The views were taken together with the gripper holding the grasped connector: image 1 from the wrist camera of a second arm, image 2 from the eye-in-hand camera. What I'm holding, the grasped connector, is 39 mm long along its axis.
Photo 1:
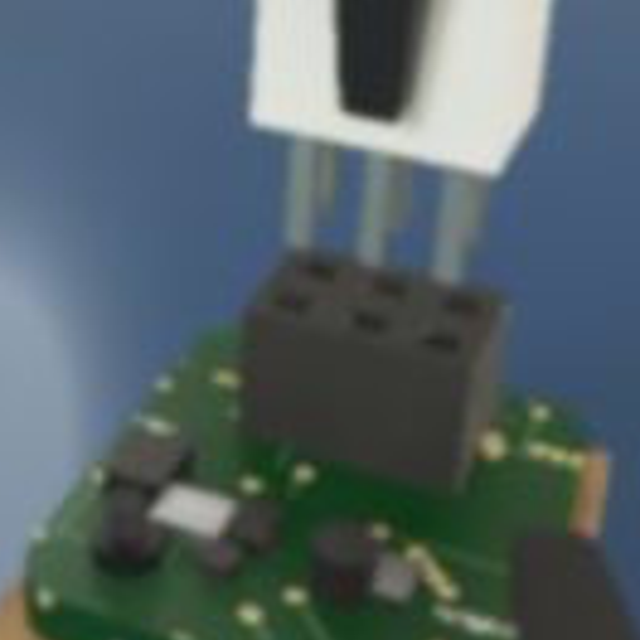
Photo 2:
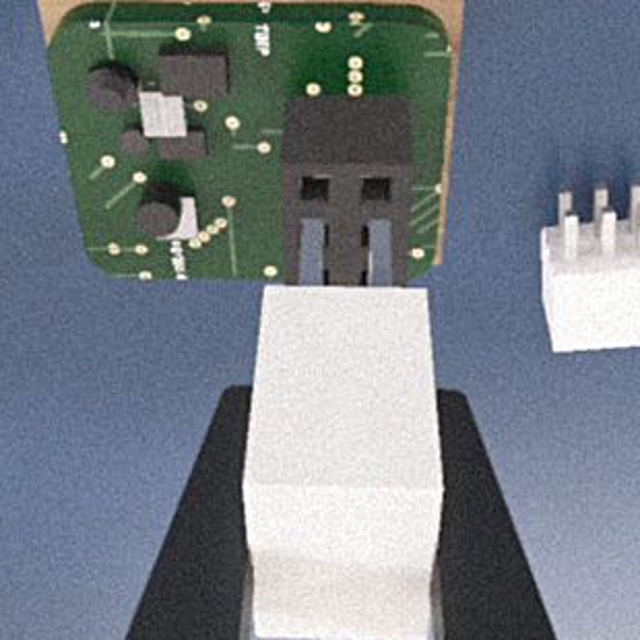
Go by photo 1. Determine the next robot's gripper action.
It's lined up and straight, so push it straight in.

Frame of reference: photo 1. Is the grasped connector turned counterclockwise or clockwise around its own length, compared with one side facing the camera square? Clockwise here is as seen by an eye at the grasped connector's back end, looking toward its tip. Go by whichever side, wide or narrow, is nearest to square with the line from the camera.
Clockwise
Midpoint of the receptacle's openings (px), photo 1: [379, 301]
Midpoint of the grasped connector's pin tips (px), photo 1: [384, 243]
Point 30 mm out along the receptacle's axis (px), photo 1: [405, 42]
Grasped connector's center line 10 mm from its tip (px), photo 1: [392, 157]
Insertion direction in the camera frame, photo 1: [-0.04, 0.92, 0.38]
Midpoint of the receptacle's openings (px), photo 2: [345, 238]
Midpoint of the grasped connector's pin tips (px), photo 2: [345, 275]
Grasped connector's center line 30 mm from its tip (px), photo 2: [342, 485]
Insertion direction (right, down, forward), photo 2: [0.04, -0.58, 0.81]
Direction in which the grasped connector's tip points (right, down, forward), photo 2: [0.04, -0.57, 0.82]
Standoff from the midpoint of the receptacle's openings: 7 mm
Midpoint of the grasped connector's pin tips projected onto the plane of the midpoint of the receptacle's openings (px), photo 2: [345, 237]
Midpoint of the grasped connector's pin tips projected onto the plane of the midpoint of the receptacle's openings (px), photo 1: [378, 301]
